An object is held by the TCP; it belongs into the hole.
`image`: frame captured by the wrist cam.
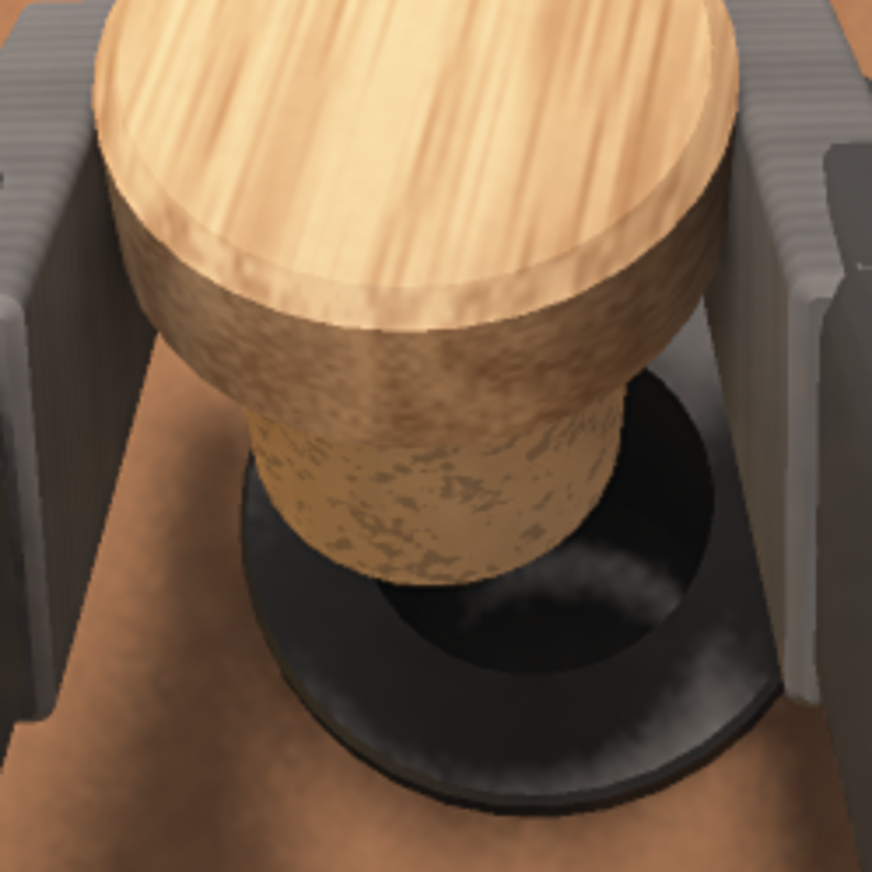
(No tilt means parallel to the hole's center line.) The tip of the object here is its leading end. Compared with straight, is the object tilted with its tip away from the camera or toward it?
It's tilted with its tip toward the camera.
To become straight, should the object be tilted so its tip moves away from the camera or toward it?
It should be tilted so its tip moves away from the camera.
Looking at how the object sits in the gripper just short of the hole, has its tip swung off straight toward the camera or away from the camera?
Its tip has swung 9.3° toward the camera.
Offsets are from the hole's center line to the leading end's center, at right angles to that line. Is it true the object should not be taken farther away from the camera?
No
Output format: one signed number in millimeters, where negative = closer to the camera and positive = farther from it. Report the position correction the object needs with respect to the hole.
1.8
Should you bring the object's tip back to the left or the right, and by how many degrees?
The right, 6.6°
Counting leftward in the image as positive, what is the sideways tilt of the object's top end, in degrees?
-6.6°
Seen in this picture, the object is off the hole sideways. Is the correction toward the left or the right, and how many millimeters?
Toward the right, 3.4 mm
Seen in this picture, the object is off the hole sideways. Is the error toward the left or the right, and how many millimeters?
Toward the left, 3.4 mm
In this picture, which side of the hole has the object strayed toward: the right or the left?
It has strayed toward the left.
